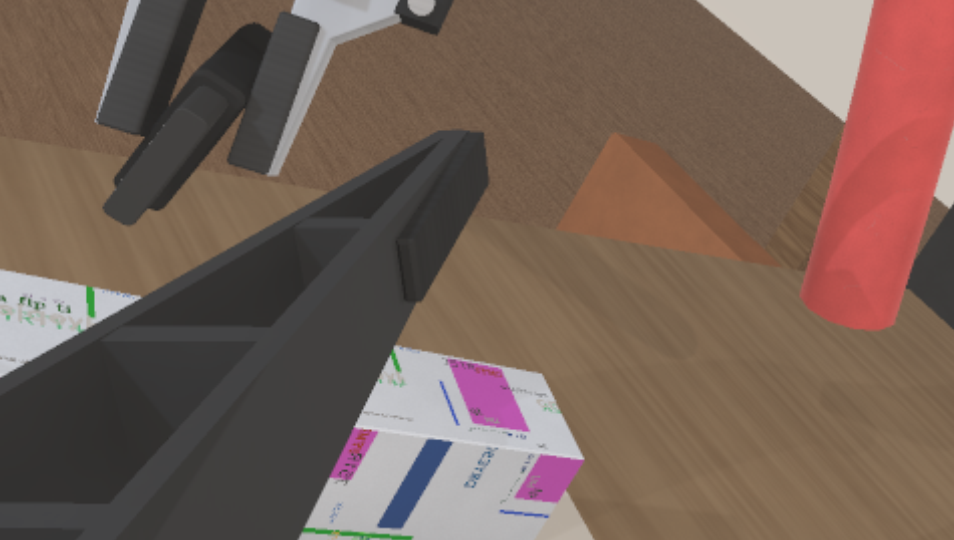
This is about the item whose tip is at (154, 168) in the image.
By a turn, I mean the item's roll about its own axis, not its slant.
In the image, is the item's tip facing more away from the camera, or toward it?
Toward
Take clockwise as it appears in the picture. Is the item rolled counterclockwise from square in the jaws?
No
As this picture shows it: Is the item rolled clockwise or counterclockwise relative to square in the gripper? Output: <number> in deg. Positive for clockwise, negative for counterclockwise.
19
